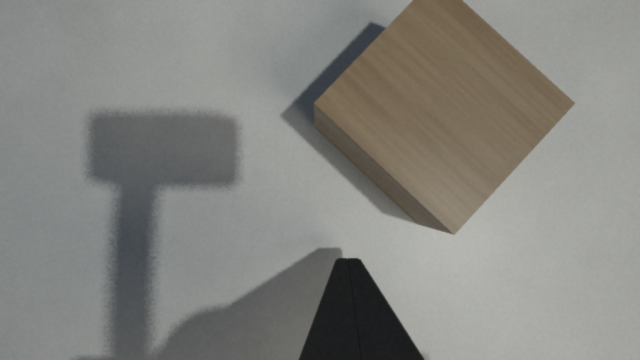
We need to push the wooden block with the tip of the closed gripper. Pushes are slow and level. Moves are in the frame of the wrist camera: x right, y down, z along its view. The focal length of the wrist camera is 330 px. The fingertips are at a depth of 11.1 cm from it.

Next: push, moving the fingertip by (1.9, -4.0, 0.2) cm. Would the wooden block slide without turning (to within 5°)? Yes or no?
Yes
